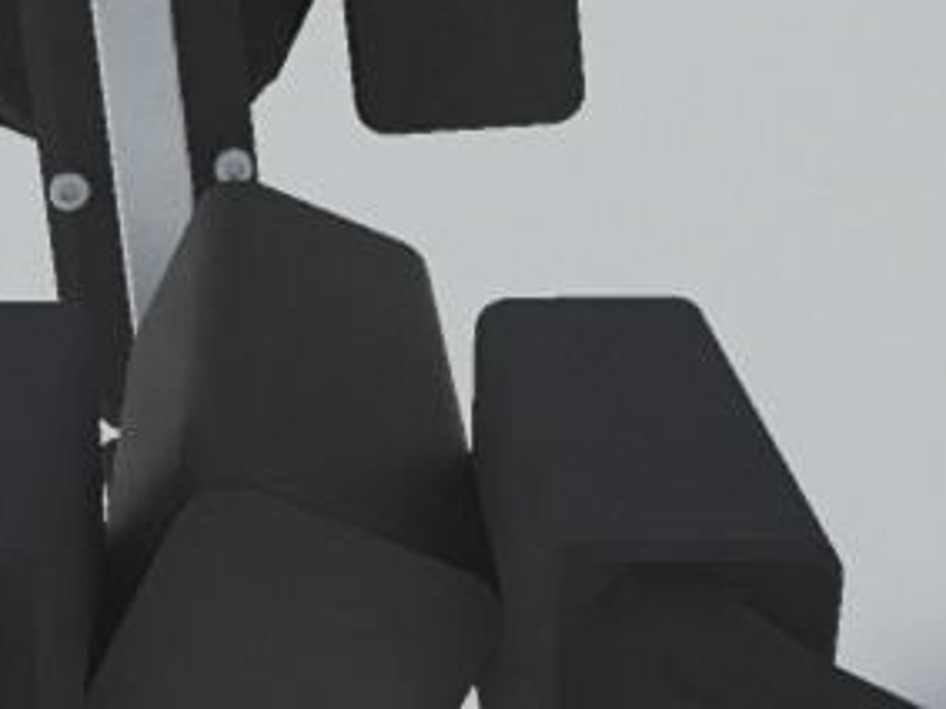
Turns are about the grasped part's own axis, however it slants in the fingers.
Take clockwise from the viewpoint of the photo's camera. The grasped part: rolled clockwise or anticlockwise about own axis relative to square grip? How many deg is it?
25 degrees clockwise
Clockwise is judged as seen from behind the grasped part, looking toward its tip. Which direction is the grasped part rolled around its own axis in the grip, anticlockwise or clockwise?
Clockwise
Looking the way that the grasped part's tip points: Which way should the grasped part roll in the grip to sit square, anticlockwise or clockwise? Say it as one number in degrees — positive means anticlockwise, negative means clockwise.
25
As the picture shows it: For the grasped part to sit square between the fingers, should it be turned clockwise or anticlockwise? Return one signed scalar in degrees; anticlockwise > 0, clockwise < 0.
25
